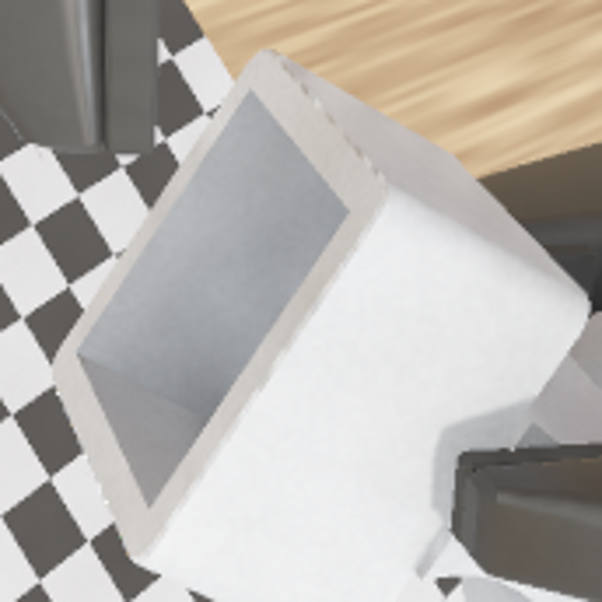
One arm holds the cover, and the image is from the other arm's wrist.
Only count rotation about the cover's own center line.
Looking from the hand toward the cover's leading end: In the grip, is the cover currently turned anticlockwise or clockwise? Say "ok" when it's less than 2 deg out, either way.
ok
